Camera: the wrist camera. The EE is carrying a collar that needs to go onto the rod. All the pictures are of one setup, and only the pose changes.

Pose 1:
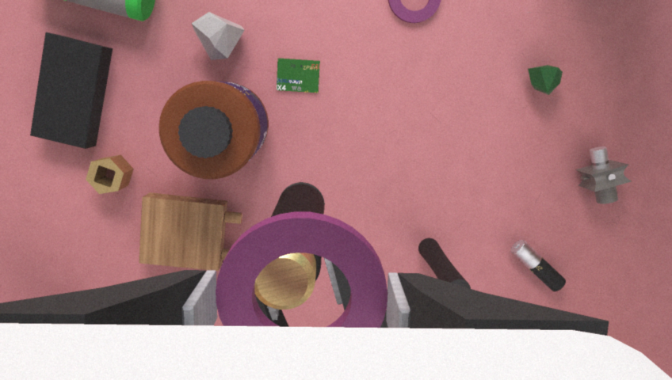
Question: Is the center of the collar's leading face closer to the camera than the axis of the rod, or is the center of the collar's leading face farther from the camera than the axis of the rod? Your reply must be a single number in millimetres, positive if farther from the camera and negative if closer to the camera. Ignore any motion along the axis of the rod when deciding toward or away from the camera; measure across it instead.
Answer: -6.9
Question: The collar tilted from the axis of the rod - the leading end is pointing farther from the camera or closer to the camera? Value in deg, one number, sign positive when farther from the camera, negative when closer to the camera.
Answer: -6
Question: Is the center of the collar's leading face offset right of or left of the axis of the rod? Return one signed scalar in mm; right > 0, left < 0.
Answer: 5.5
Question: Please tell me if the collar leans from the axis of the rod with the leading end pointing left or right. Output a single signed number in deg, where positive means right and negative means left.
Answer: -1
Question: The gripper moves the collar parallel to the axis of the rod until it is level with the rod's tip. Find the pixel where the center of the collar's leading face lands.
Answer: [306, 262]

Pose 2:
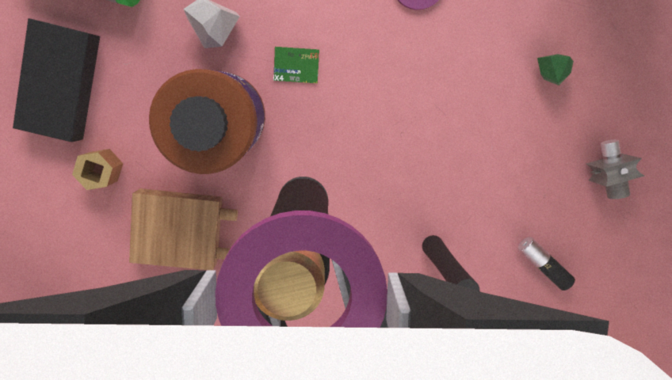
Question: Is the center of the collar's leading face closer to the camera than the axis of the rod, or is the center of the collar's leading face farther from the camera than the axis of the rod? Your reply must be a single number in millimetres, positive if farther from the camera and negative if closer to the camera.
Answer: -1.0
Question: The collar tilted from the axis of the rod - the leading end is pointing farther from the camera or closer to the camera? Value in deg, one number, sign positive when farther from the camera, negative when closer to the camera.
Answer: 0
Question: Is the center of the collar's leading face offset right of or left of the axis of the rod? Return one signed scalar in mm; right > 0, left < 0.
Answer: 3.7
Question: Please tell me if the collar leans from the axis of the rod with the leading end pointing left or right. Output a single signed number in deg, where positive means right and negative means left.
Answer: -2
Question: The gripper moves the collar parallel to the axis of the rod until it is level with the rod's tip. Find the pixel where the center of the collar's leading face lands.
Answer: [302, 287]

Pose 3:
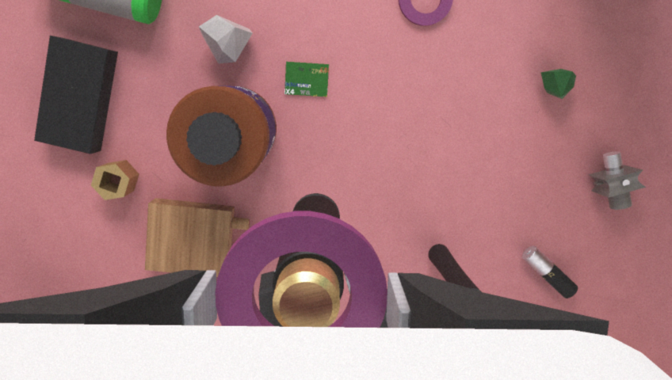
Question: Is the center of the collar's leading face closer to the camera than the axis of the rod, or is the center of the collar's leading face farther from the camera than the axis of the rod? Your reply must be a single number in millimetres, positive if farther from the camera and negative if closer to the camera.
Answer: -9.5
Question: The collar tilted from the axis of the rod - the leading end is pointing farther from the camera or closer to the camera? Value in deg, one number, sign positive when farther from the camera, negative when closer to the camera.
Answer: -2
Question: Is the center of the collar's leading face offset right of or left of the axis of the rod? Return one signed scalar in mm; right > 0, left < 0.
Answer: -1.4
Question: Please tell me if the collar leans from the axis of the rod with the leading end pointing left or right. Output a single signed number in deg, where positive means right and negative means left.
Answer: -3
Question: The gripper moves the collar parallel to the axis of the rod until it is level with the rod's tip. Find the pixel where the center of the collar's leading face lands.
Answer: [304, 272]

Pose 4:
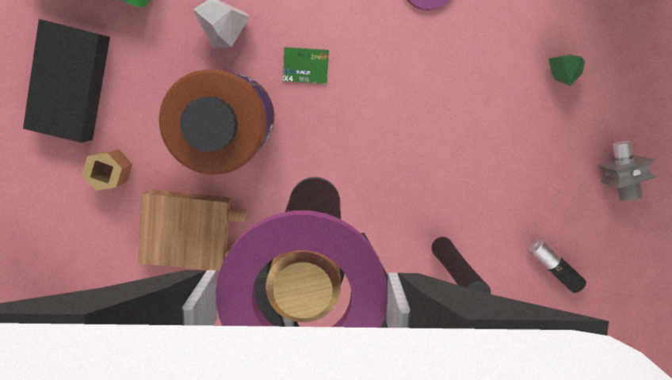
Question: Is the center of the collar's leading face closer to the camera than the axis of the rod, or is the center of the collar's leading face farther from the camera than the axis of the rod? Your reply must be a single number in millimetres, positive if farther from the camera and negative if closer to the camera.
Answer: 0.0
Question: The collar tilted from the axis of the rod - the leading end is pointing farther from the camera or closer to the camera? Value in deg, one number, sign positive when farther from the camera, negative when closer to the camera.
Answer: 0
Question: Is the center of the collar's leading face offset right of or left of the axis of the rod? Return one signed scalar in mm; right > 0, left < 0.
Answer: 0.0
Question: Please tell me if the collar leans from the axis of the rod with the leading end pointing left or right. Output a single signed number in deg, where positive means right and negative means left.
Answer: 0
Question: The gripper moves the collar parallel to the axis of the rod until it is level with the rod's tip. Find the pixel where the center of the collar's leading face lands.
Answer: [302, 290]

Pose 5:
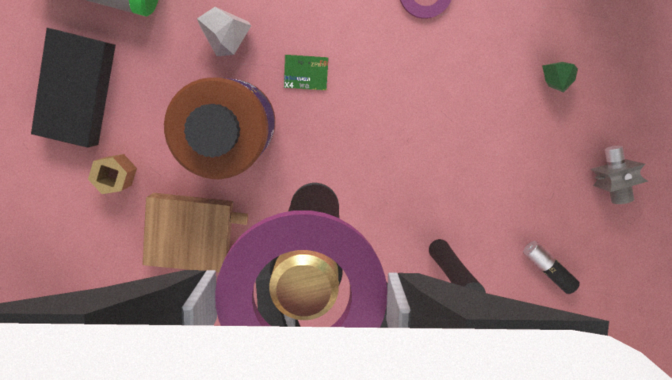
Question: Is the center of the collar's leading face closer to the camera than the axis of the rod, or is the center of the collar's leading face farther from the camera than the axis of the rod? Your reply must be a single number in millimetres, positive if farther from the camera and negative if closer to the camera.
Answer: -3.8
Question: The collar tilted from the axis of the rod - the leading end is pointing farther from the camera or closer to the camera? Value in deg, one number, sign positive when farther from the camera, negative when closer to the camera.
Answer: 1
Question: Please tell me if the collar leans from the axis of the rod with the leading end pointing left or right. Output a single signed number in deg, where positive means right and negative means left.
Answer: -3
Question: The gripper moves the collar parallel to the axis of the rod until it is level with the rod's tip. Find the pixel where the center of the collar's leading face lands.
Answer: [304, 276]

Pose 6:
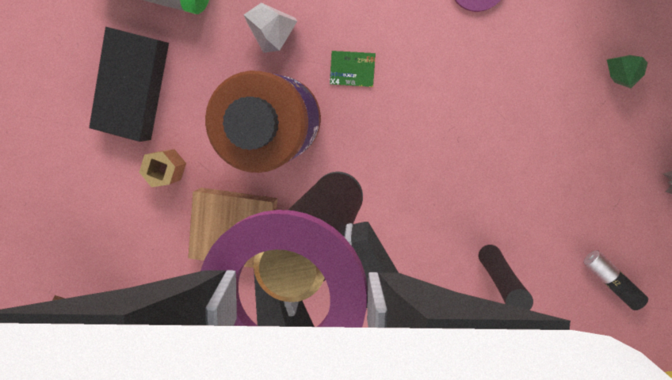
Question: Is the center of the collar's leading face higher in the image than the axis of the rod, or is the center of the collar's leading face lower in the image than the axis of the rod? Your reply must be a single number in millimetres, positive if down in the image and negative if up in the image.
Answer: 4.4
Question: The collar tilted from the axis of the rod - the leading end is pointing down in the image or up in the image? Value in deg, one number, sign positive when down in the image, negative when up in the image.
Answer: 0
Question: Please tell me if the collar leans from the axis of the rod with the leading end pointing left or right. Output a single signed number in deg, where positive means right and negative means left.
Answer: 0
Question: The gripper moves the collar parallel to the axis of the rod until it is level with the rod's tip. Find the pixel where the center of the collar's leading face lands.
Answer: [287, 286]

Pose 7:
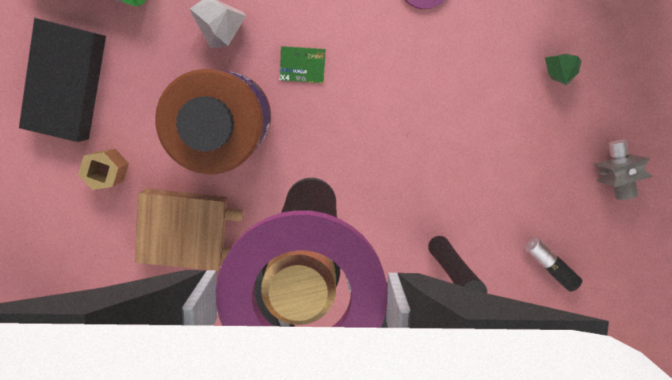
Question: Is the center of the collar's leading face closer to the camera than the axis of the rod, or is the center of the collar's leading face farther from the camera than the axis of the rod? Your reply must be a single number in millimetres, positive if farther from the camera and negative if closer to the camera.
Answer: -0.9
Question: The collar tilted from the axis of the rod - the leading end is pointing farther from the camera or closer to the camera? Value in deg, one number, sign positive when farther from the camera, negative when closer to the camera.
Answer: 0
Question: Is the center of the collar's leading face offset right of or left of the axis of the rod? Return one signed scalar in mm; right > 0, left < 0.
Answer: 1.0
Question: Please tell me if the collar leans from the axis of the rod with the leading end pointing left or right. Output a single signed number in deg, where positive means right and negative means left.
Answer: 0
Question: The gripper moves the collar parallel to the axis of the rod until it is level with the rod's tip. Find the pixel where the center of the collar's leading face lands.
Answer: [302, 290]

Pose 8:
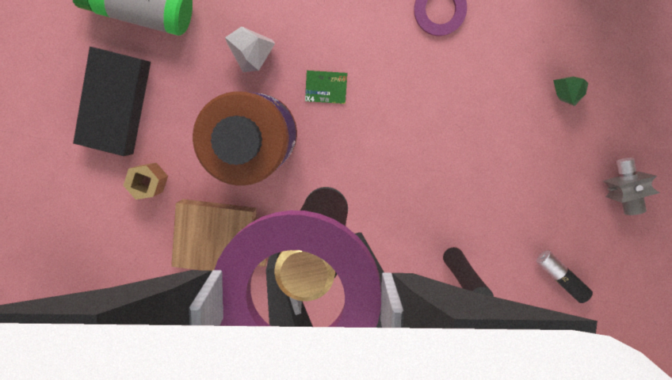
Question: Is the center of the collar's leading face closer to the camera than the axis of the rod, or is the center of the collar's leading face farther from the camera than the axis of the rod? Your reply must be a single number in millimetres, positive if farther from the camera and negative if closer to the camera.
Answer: -6.3
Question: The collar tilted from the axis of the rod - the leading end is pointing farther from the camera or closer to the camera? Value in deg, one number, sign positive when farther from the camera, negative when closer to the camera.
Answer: -2
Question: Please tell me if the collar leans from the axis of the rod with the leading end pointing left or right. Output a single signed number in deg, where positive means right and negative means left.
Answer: 1
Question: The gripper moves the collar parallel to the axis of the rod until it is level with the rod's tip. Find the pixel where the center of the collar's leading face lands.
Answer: [310, 255]
